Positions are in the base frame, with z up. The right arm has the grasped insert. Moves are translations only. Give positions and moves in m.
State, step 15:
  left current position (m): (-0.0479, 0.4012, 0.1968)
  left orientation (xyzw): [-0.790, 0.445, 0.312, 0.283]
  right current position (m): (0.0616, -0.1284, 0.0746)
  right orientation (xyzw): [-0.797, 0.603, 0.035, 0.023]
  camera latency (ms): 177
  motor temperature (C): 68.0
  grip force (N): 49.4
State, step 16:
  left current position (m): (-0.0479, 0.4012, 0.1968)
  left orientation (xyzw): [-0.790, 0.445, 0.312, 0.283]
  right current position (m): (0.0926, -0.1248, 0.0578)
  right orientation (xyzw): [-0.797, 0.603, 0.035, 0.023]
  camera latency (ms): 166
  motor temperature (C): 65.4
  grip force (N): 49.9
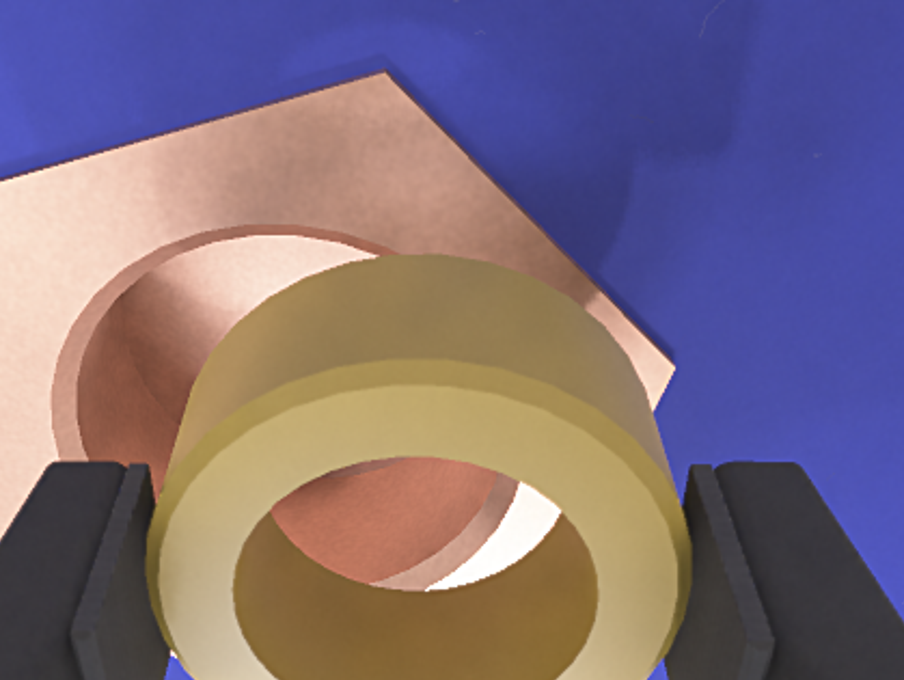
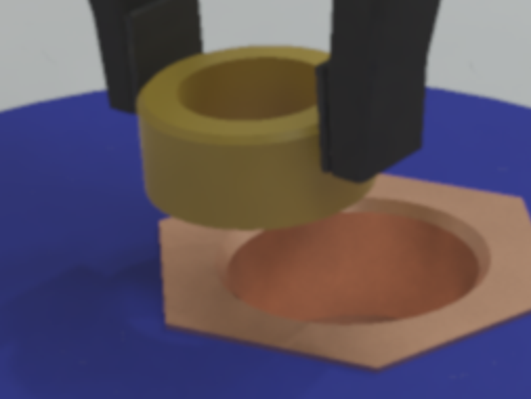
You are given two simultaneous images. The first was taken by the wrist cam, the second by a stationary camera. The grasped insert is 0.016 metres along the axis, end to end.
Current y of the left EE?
0.4012
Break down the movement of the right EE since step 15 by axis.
(0.0310, 0.0036, -0.0168)
